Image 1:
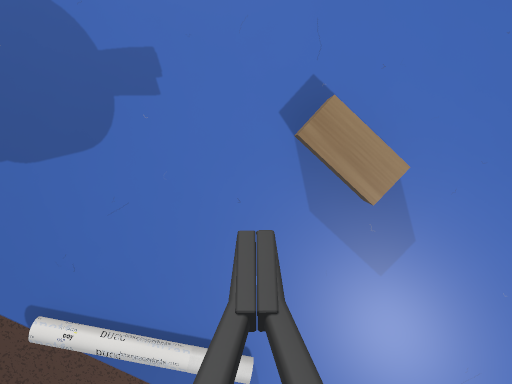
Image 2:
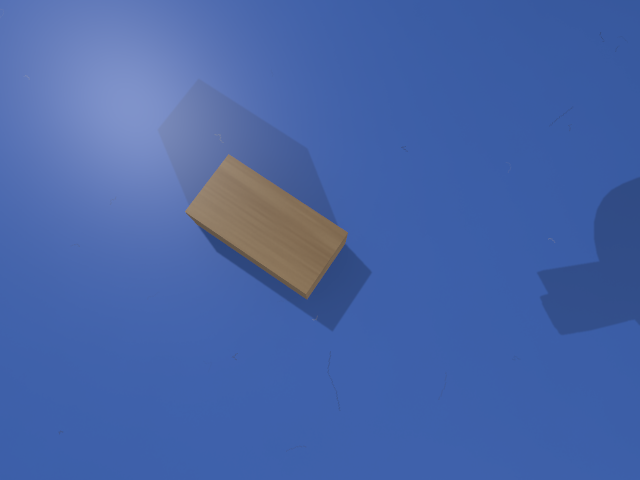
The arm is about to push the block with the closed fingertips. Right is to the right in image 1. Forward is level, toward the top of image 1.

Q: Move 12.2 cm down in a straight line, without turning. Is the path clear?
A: No
